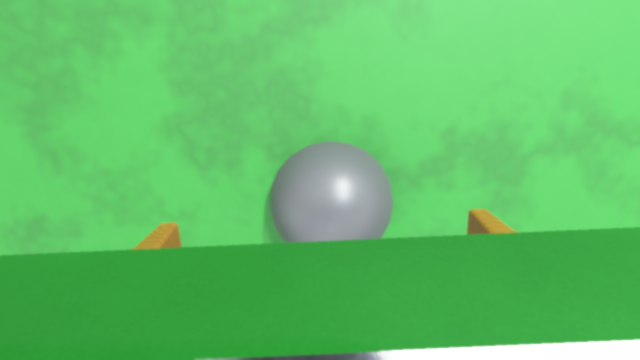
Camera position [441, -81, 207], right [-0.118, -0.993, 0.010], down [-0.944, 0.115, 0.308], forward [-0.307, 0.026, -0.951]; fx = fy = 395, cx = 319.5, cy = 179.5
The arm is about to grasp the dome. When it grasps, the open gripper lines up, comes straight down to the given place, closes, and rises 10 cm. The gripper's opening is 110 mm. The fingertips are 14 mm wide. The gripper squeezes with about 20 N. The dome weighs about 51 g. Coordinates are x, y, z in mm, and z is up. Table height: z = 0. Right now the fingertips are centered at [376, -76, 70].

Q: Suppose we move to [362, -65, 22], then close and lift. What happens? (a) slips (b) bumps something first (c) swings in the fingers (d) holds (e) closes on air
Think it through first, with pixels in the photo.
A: Open fingertips: [195, 222] and [411, 212]
Their height above the table: 22 mm
Way in: clear.
The fingers overlap it by 13 mm from their tips.
They meet a corner or a slope.
That's too steep for friction to hold.
Answer: a
